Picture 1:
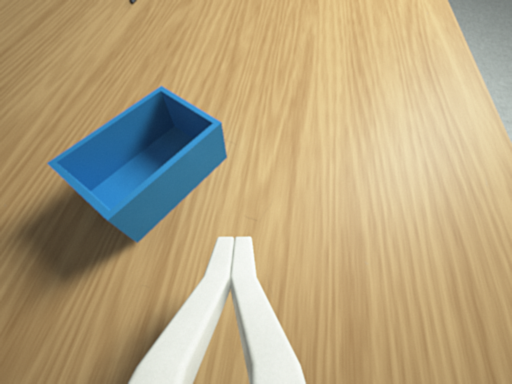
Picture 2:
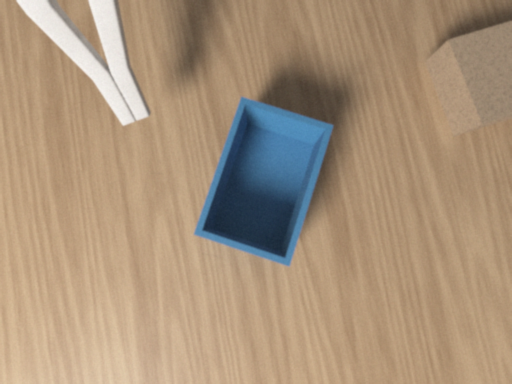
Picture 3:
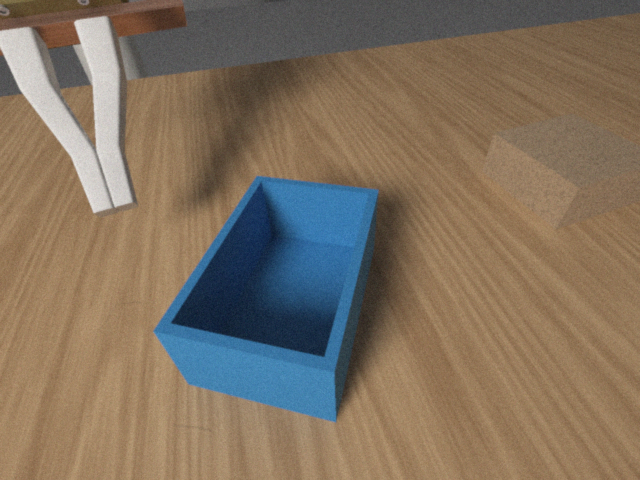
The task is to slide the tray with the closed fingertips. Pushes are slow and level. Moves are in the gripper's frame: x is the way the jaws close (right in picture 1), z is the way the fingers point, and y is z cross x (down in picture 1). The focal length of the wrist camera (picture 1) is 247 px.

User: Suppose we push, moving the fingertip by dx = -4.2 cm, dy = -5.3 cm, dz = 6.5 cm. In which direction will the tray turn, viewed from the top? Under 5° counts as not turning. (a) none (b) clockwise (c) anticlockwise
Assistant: c
